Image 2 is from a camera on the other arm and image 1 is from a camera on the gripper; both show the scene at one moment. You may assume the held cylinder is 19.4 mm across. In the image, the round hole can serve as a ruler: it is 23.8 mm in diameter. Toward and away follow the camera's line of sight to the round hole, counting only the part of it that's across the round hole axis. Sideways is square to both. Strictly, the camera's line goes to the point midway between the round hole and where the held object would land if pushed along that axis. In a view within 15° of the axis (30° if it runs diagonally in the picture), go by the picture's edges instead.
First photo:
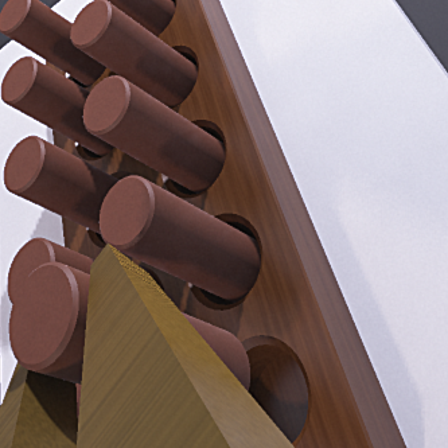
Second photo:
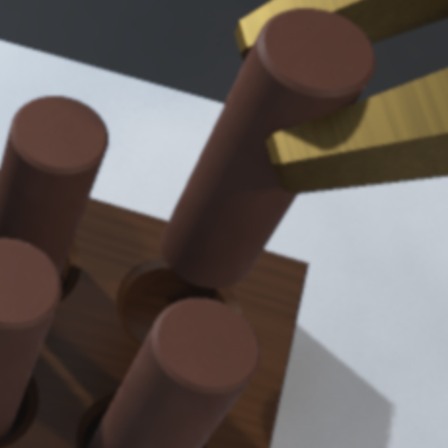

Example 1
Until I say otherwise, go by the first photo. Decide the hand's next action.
It's lined up and straight, so slide it straight in.
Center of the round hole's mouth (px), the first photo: (262, 394)
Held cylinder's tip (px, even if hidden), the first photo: (217, 374)
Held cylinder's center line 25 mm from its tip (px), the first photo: (152, 351)
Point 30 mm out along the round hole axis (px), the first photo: (192, 371)
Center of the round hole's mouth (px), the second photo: (178, 308)
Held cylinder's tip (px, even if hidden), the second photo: (206, 250)
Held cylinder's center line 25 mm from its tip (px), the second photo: (247, 177)
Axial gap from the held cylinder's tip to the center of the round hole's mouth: 21.1 mm
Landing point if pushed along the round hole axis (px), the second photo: (177, 303)
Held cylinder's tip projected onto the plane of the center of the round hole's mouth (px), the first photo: (265, 391)
